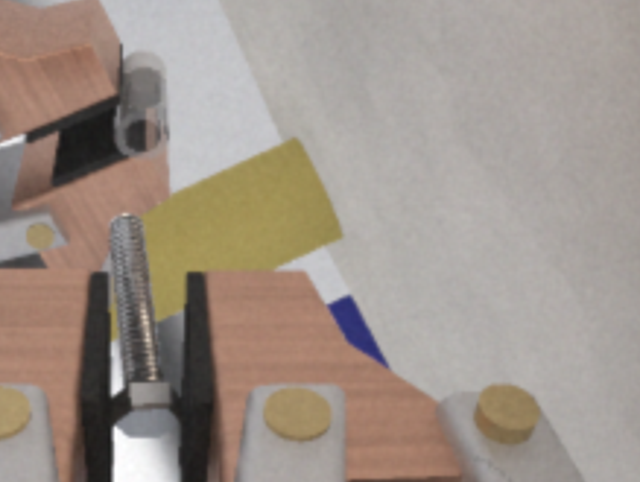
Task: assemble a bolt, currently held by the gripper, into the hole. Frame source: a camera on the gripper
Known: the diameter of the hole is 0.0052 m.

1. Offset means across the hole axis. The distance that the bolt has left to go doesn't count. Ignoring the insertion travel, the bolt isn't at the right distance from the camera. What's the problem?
It's too close to the camera.
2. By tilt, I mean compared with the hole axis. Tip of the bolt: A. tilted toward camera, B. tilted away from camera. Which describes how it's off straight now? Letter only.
A
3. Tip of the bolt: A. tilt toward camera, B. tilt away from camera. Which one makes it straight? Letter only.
B
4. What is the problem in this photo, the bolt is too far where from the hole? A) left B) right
A
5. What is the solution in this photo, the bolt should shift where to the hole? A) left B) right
B
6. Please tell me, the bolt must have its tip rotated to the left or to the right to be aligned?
To the right.
